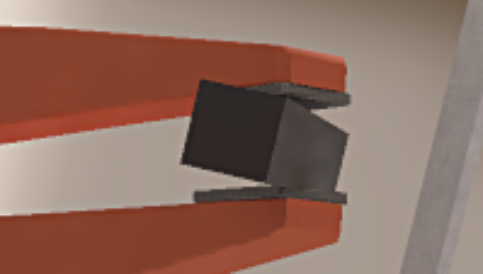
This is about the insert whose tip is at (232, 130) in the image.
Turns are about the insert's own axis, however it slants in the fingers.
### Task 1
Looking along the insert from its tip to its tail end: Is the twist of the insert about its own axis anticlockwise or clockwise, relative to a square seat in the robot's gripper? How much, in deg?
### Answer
12° clockwise
